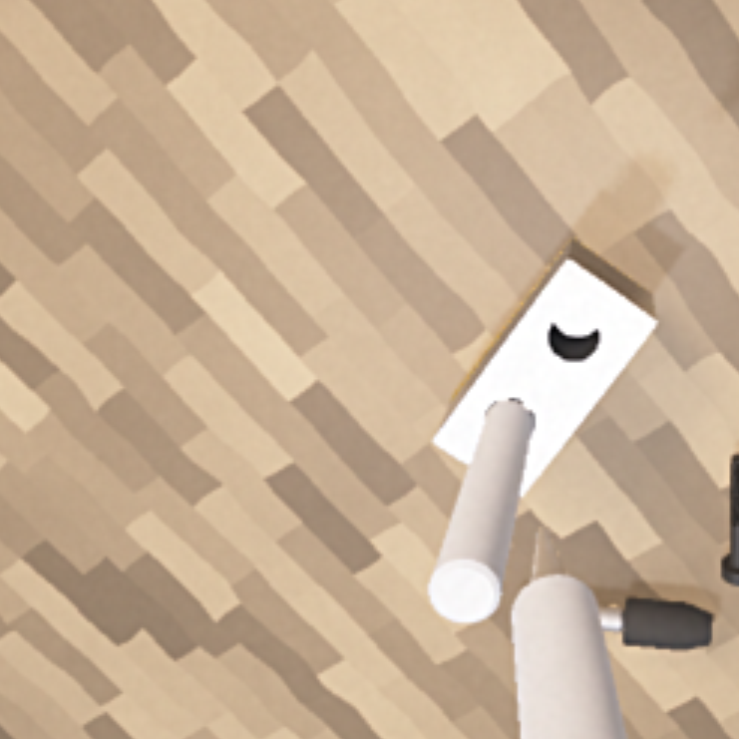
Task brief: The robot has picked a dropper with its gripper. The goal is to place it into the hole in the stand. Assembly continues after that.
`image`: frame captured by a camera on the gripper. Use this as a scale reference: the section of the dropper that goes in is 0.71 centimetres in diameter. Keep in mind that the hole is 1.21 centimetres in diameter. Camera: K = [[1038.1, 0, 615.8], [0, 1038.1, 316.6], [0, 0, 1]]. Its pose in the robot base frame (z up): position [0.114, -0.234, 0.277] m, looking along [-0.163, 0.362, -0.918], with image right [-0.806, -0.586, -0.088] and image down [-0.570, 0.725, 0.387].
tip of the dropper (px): (542, 530)
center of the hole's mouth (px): (573, 337)
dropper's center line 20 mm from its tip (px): (553, 602)
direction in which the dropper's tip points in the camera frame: [-0.14, -0.28, 0.95]
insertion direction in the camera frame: [0.00, -0.28, 0.96]
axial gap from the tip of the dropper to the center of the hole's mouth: 75.3 mm
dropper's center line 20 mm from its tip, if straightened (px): (532, 602)
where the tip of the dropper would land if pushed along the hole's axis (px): (566, 369)
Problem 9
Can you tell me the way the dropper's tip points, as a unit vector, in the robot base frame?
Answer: [0.11, 0.22, -0.97]
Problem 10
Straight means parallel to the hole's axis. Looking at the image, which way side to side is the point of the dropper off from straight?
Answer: Left
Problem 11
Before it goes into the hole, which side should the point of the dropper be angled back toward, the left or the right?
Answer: It should be angled back toward the right.
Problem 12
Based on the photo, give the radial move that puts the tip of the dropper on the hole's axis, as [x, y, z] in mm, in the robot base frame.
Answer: [2.9, -6.9, -1.0]
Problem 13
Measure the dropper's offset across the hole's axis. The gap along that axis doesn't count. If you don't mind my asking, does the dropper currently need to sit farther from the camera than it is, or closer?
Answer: closer
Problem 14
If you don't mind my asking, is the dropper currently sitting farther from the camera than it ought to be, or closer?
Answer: farther
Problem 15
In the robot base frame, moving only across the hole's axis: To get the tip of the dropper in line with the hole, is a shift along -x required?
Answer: no
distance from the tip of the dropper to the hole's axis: 7.6 mm
